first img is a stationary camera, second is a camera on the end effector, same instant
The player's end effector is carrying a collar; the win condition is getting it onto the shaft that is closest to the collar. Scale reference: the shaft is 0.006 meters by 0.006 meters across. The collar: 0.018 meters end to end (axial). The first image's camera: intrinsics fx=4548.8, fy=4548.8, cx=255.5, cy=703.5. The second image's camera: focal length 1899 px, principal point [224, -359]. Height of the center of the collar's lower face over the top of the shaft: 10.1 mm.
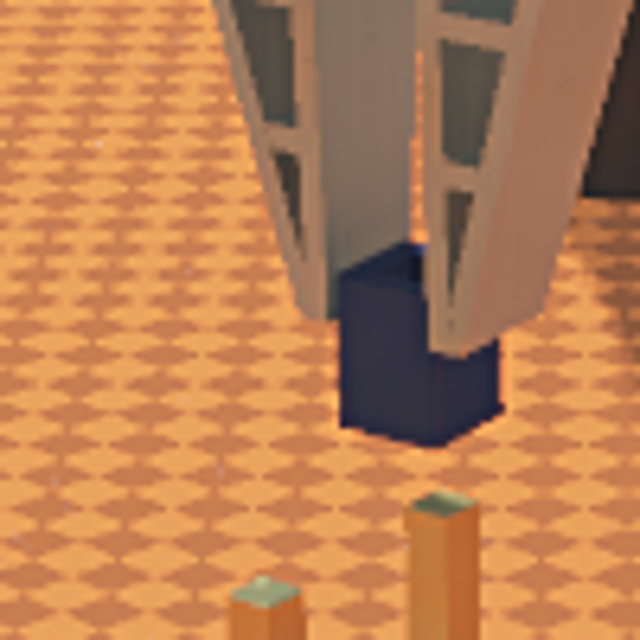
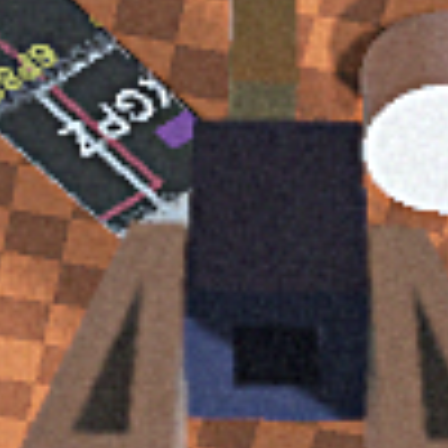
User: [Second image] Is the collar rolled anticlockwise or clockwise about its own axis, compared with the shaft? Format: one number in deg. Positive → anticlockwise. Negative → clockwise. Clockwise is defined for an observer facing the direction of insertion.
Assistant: 4

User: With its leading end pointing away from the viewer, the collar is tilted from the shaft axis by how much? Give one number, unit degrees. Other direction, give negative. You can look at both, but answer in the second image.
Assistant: 0

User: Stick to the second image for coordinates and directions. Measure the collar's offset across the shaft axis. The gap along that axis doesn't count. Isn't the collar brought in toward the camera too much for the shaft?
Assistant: Yes

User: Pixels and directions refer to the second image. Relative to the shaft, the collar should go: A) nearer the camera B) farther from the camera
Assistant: B

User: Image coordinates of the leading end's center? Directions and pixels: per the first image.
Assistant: [421, 421]

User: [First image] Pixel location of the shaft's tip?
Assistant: [441, 501]

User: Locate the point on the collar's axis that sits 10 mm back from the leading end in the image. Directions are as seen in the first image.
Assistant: [420, 337]

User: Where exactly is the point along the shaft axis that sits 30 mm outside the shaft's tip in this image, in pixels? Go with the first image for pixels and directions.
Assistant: [439, 251]

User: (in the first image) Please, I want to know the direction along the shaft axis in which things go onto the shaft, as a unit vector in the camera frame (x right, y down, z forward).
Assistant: [0.03, 0.90, 0.44]

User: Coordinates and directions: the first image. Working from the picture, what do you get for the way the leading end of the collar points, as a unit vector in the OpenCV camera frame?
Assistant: [0.03, 0.90, 0.44]

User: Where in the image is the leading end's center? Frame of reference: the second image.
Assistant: [277, 179]

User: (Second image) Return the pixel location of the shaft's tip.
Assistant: [262, 111]

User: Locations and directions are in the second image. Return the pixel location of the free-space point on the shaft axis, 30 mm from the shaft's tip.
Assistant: [257, 393]

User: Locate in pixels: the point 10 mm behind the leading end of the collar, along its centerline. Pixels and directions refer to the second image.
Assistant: [277, 272]

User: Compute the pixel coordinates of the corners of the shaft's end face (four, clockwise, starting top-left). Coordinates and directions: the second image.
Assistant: [234, 86], [294, 90], [289, 135], [231, 131]

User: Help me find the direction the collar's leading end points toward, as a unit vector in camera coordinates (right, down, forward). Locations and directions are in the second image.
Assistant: [0.03, -0.48, 0.88]

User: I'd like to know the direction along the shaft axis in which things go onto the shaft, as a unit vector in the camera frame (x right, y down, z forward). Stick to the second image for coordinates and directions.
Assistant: [0.03, -0.48, 0.88]

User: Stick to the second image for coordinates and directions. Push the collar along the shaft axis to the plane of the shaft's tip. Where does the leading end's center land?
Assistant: [278, 95]

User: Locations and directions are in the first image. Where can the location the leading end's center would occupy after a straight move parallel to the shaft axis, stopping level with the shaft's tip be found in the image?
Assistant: [422, 504]
